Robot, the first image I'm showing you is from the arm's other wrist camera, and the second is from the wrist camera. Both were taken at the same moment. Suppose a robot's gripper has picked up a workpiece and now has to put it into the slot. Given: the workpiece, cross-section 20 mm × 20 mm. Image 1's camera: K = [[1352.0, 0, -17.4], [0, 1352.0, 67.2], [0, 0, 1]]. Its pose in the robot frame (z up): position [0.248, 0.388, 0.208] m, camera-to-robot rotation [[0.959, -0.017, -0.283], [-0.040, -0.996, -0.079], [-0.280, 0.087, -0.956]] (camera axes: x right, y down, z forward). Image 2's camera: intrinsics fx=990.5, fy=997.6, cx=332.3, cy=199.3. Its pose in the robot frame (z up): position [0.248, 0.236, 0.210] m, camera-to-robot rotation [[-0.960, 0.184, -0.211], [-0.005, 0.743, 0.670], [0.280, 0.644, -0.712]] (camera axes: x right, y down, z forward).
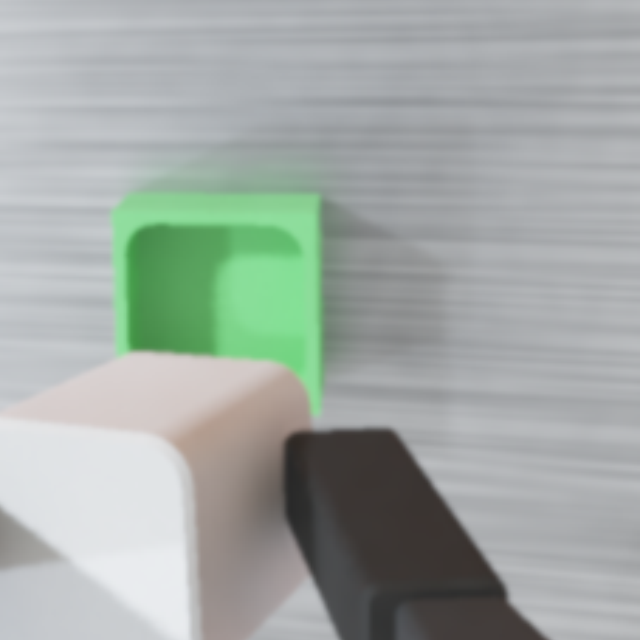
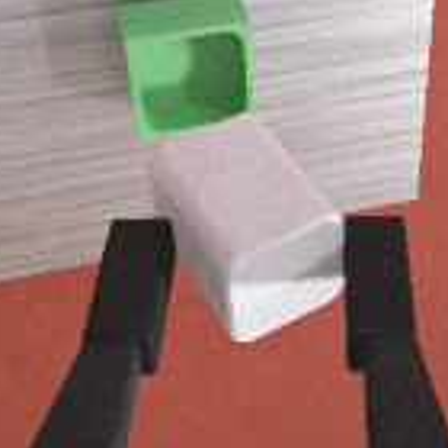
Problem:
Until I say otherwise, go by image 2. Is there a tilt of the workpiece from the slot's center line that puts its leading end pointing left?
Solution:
Yes

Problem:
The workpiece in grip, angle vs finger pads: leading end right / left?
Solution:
Left

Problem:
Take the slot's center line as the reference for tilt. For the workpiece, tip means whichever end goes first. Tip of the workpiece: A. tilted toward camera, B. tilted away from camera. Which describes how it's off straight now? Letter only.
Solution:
A

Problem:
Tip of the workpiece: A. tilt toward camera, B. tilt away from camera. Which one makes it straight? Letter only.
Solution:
B

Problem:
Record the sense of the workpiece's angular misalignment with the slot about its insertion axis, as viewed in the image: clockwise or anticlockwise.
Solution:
anticlockwise

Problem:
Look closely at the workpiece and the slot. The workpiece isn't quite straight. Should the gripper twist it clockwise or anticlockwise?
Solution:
clockwise

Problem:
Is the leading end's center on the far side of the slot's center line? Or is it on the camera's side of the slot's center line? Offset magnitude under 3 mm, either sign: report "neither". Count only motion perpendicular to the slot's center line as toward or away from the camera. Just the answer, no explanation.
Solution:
Camera's side

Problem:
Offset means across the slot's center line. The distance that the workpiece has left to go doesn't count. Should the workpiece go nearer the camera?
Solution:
No
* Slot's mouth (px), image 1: (214, 311)
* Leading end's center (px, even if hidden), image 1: (211, 463)
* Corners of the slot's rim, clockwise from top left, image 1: (123, 222), (303, 225), (307, 402), (129, 393)
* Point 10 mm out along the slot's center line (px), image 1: (203, 335)
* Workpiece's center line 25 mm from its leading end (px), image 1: (83, 551)
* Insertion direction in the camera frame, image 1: [0.28, -0.09, 0.96]
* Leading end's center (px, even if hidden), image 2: (206, 172)
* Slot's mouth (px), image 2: (193, 83)
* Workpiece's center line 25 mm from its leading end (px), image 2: (283, 273)
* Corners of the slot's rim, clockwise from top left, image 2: (133, 45), (243, 28), (249, 117), (146, 134)
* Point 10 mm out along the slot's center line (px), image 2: (203, 113)
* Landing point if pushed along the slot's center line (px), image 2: (172, 62)
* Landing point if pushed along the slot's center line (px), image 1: (245, 358)

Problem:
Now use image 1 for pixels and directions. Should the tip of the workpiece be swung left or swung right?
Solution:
It should be swung left.

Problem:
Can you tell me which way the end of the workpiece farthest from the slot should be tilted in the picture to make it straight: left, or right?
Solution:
Right
